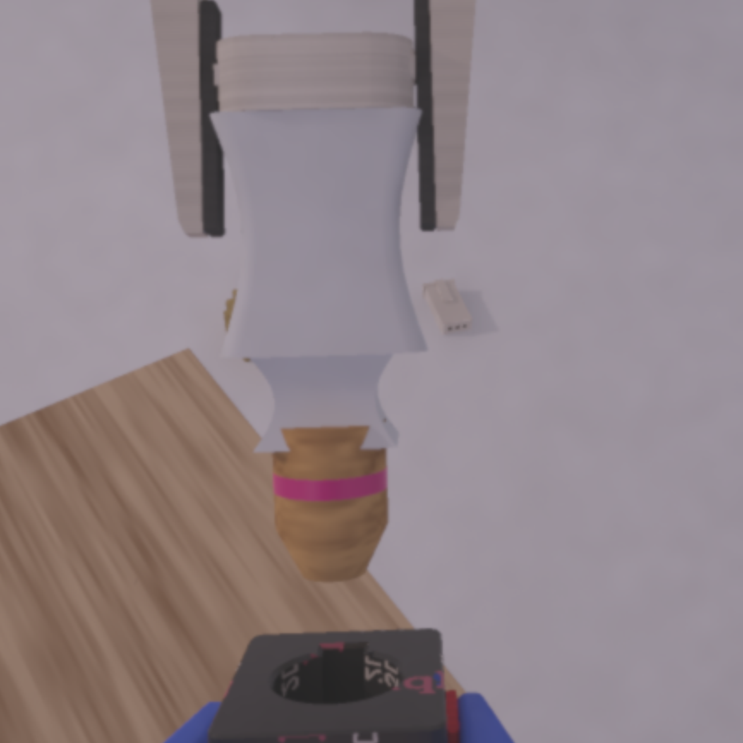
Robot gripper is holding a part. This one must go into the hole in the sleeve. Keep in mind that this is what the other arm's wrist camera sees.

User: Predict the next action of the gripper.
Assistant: It's lined up and straight, so push it straight in.
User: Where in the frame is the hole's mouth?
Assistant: (337, 674)
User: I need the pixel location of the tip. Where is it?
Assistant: (334, 572)
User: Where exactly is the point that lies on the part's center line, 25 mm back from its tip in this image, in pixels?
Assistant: (328, 399)
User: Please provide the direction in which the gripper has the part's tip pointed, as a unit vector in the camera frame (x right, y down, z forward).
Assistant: [0.03, 1.00, 0.06]
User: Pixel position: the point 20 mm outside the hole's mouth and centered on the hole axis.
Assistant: (332, 538)
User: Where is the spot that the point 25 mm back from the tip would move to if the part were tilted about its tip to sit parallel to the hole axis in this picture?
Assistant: (328, 399)
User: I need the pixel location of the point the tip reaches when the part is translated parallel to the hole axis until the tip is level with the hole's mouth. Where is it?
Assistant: (337, 674)
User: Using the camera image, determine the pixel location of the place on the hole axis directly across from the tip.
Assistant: (334, 572)
